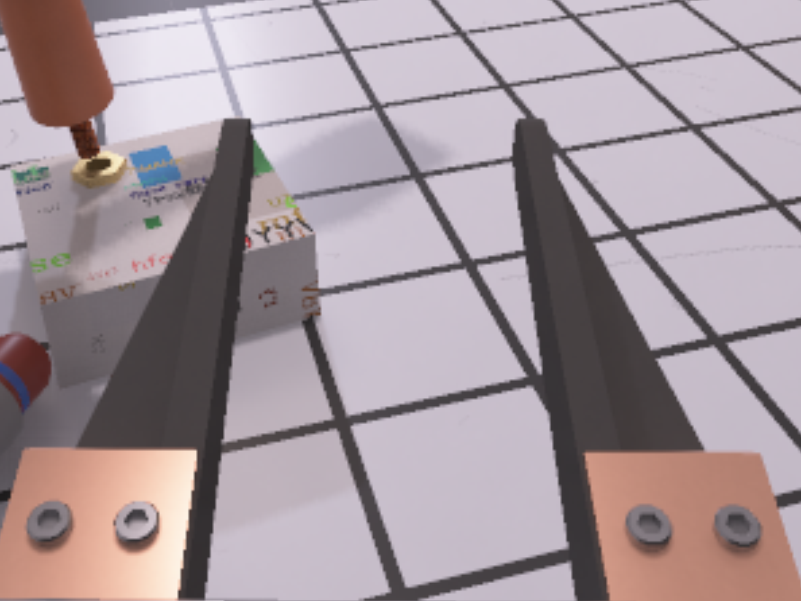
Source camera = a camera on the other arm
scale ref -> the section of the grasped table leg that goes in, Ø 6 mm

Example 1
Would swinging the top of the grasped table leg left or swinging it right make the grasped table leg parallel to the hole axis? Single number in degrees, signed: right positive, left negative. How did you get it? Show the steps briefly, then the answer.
Tip at (89, 152)
30 mm back along its center line: (58, 60)
If it were straight, that would be at (70, 49)
The difference has a component of 13.5 px left
At about 4.17 px/mm, that's 13.5 / 4.17 = 3.2 mm
Its top leans asin(3.2 / 30) = 6° that way, so its tip points right
Answer: 6
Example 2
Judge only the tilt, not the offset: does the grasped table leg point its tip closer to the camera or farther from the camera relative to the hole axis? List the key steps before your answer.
If it were straight, the grasped table leg would be seen about 61° from end-on
It's seen about 53° from end-on
Its top leans 61 - 53 = 8° closer to the camera, so its tip points farther from the camera
Answer: farther
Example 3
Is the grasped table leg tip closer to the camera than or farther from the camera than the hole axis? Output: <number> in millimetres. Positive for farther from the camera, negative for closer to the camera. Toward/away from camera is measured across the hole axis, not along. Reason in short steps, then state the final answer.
Tip at (89, 152), hole at (98, 164)
Gap along the axis ≈ 2.4 mm
Pushed straight in, it lands at (90, 160)
Its miss has a component of 5.3 px farther from the camera
Scale that way ≈ 1.9 px/mm
Offset = 5.3 / 1.9 = 2.8 mm
Answer: 2.8
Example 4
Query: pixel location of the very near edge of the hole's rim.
(99, 171)
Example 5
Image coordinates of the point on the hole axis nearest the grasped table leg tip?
(96, 156)
